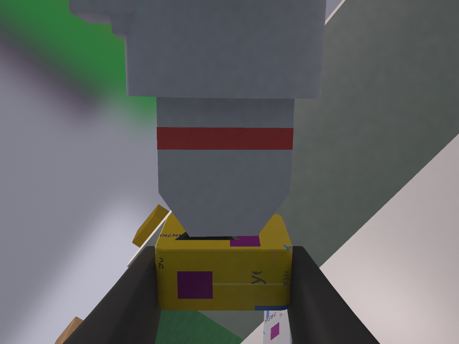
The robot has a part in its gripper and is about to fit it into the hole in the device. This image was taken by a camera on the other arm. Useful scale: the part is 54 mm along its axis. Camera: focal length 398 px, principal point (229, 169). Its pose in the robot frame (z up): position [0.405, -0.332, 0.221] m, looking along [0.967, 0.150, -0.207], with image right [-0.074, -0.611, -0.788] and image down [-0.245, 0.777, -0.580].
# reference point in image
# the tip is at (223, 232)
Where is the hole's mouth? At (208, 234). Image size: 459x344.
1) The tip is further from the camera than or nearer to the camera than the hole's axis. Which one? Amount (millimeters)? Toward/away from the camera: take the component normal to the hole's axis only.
64.8 mm nearer

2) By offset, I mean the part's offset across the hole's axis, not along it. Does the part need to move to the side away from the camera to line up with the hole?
Yes

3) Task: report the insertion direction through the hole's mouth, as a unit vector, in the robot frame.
[0.00, 0.79, -0.61]

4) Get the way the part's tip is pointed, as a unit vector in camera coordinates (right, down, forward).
[-0.01, 0.98, 0.20]

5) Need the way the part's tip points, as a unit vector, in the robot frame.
[-0.04, 0.80, -0.60]

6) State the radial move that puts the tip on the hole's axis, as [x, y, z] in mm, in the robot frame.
[64.8, 0.5, 0.6]

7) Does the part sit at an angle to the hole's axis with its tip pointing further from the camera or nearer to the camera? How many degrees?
2° nearer

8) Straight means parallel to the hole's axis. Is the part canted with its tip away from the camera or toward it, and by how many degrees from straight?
Tip toward the camera, 2°

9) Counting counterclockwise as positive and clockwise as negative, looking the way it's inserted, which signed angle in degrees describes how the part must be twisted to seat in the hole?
-5°

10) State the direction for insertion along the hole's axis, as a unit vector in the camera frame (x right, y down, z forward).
[0.00, 0.97, 0.25]

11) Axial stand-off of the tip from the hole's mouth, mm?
28.4 mm

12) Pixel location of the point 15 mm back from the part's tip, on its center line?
(224, 114)
